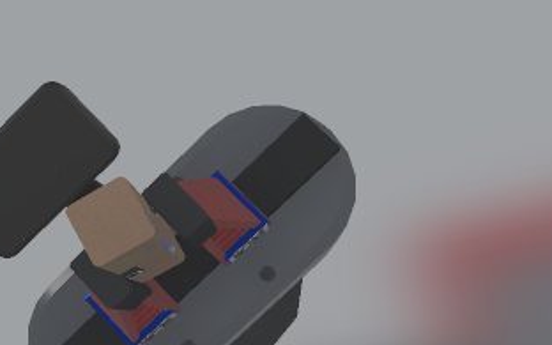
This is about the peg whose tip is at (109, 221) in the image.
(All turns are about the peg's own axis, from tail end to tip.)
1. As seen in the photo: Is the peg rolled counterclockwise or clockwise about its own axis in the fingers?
Clockwise
